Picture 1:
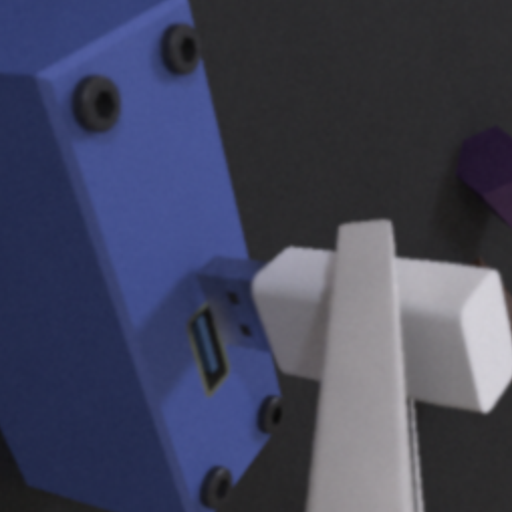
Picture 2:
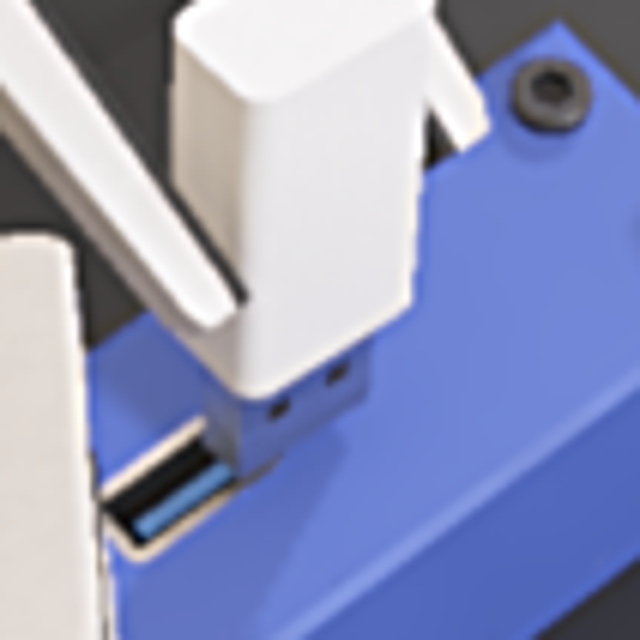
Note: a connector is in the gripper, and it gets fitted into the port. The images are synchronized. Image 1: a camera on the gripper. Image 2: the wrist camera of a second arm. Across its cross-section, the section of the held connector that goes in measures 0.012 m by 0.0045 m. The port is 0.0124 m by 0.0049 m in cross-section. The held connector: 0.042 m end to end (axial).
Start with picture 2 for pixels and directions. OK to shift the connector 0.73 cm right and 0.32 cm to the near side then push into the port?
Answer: No. That move goes the wrong way. Swing the connector's rear end 2.1 deg left and 10.3 deg to the near side, pivoting on its leading end. Move the connector 0.73 cm left and 0.32 cm to the near side. Then guide it straight in.
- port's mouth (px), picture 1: (209, 349)
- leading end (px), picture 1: (219, 300)
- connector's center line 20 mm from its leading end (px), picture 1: (334, 318)
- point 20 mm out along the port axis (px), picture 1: (333, 375)
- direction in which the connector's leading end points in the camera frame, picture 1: [-0.83, -0.10, 0.55]
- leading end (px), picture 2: (286, 421)
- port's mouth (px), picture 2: (185, 479)
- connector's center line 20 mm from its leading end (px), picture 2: (294, 238)
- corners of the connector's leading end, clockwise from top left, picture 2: (200, 442), (330, 360), (371, 399), (240, 482)
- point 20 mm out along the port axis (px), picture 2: (177, 346)
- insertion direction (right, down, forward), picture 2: [0.06, 0.49, 0.87]
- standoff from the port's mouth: 0.25 cm
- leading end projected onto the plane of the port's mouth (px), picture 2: (286, 436)
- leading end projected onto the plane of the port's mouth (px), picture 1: (204, 297)
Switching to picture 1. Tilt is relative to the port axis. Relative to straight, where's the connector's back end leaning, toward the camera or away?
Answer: It's leaning toward the camera.
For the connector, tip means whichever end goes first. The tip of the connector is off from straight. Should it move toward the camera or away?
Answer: toward
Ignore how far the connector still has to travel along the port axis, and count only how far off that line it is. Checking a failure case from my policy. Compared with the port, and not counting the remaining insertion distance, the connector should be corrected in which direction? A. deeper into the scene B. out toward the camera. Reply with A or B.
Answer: A
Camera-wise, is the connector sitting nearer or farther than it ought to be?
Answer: nearer
